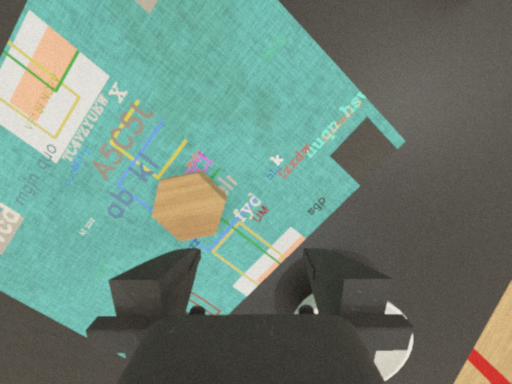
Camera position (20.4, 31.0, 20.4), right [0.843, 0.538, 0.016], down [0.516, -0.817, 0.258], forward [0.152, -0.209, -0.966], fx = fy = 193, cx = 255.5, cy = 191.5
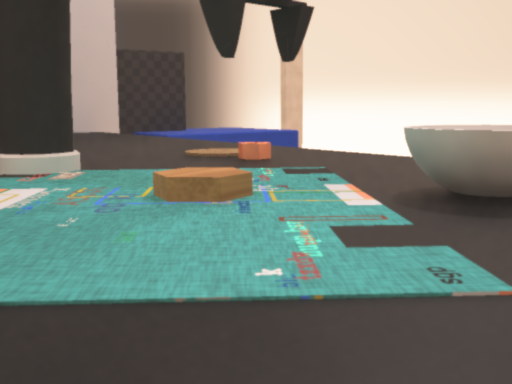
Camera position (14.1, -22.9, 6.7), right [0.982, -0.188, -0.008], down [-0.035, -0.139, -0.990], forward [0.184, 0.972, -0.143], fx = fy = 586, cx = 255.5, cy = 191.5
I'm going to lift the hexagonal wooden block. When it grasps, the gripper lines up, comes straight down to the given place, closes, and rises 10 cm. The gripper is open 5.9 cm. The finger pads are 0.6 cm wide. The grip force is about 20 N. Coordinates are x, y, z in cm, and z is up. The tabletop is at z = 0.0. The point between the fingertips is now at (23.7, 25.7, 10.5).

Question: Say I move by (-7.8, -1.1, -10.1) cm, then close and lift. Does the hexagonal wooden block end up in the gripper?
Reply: No.

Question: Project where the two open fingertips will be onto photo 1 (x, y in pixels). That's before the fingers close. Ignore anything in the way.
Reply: (154, 170) and (212, 171)
